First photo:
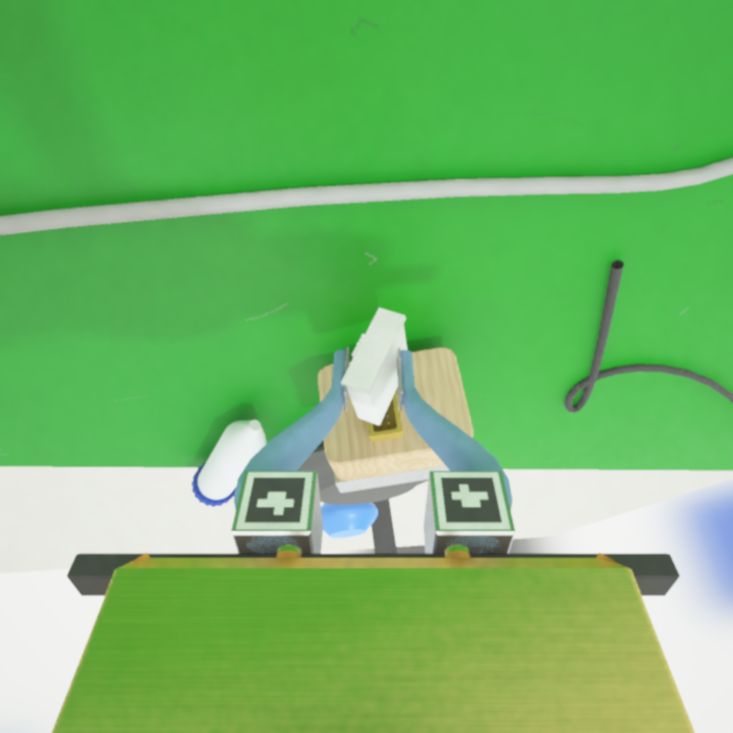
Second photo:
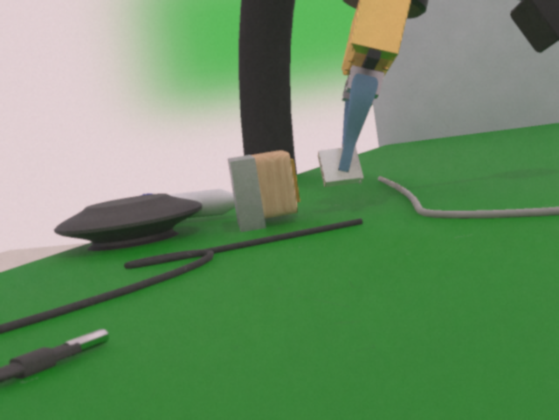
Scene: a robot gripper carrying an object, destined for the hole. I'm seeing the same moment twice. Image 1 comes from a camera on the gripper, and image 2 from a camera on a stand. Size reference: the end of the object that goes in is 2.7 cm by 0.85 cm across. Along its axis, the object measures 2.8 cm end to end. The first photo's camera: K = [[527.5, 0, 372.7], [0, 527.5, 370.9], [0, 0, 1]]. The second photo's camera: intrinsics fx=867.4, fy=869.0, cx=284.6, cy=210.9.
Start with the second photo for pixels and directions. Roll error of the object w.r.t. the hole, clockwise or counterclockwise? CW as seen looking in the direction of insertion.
Clockwise

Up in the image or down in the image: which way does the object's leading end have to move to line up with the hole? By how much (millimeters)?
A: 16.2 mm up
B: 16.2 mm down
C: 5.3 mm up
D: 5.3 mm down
D
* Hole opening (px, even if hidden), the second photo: (296, 180)

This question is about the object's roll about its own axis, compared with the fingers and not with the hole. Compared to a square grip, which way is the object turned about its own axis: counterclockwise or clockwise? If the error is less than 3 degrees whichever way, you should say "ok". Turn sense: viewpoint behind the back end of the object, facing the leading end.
Clockwise
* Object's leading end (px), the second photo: (321, 168)
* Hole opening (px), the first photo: (380, 397)

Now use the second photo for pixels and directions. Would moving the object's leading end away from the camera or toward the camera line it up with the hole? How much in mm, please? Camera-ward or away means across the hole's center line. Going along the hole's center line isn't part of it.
Away, 2.2 mm

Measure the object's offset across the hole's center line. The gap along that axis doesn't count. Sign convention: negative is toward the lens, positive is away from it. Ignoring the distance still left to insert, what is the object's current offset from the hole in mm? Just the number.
-2.2
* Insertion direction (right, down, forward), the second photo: [-0.98, 0.16, -0.08]
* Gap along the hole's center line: 19.5 mm

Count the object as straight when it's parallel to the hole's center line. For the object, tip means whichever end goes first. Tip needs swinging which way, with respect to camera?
Away from the camera.

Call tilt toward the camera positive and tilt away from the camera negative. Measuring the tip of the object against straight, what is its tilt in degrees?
+3°
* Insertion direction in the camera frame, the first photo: [0.08, 0.44, 0.89]
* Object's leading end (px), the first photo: (383, 388)
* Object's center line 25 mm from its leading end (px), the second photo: (354, 164)
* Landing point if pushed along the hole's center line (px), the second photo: (295, 173)
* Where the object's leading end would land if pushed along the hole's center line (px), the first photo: (386, 409)
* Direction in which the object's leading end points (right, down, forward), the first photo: [0.13, 0.46, 0.88]
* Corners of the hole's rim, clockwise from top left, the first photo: (364, 367), (386, 364), (397, 428), (373, 432)
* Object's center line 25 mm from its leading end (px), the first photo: (375, 353)
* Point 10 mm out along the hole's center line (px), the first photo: (378, 386)
